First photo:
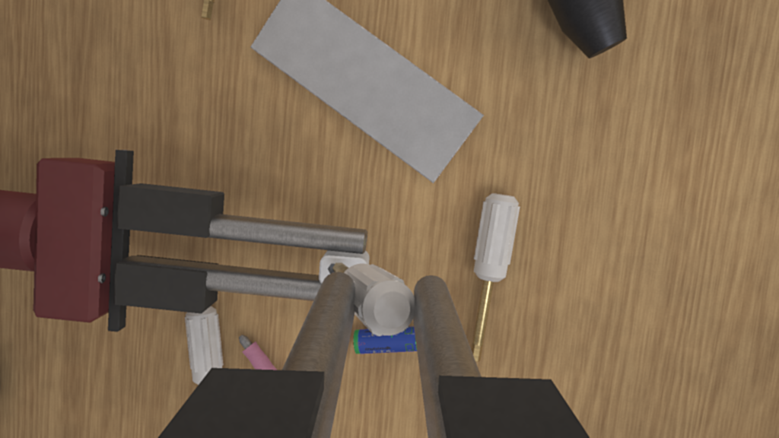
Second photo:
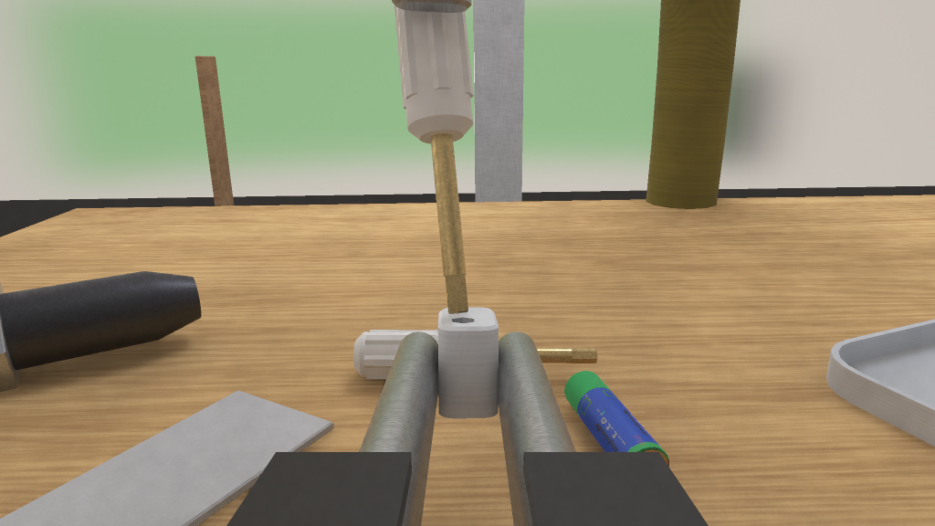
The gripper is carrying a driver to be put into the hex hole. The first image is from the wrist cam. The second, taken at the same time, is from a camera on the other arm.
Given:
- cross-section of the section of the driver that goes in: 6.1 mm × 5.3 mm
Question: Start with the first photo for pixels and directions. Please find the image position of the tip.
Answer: [338, 267]
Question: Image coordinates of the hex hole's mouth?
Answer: [334, 269]
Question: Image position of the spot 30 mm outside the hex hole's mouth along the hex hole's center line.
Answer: [326, 284]
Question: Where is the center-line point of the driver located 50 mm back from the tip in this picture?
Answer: [360, 285]
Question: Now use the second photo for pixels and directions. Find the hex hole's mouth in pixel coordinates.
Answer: [463, 320]
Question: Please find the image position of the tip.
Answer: [458, 313]
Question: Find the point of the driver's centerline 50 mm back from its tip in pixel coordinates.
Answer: [440, 130]
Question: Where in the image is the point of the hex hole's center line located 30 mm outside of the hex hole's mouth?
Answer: [463, 204]
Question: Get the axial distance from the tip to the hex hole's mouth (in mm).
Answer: 1.4 mm
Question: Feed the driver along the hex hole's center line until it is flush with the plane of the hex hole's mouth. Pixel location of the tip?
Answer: [458, 318]
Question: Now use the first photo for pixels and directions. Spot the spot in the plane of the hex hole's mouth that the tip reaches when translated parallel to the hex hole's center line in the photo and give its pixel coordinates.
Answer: [338, 267]
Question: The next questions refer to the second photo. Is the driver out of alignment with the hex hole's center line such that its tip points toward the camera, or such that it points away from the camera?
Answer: Toward
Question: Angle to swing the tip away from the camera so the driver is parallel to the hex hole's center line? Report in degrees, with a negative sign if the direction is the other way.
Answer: 16
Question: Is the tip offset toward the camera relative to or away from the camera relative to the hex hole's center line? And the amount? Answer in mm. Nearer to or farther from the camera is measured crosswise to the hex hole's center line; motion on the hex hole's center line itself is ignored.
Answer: Away, 2.2 mm
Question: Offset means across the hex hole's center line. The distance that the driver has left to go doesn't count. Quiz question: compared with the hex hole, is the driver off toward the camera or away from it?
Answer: Away from it
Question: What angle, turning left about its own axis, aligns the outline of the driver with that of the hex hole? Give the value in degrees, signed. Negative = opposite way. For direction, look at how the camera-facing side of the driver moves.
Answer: 3
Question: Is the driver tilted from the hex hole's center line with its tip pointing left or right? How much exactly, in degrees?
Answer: Right, 5°
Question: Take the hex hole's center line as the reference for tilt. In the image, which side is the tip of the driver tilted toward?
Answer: Right
